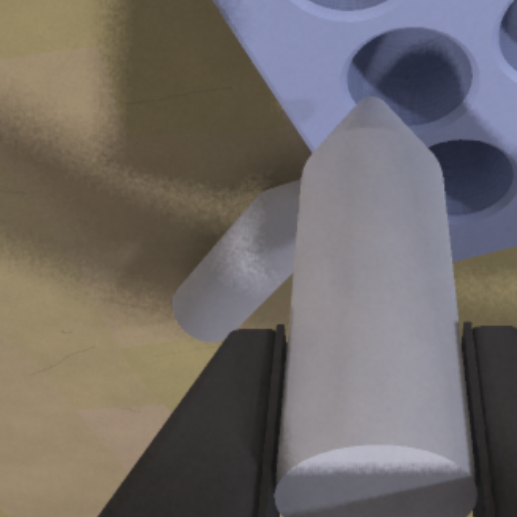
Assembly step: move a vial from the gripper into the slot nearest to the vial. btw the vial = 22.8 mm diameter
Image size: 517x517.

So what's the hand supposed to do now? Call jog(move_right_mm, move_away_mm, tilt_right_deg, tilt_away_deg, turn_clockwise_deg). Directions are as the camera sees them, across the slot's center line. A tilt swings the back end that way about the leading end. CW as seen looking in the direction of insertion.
jog(7.1, 0.4, 0, 6, 0)
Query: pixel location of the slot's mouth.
[409, 84]
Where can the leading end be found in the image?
[371, 109]
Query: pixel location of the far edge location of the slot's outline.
[410, 130]
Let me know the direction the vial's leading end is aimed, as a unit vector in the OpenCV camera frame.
[-0.01, -0.67, 0.74]
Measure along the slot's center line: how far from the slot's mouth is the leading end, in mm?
7 mm
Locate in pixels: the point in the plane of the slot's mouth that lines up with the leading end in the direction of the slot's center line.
[371, 84]
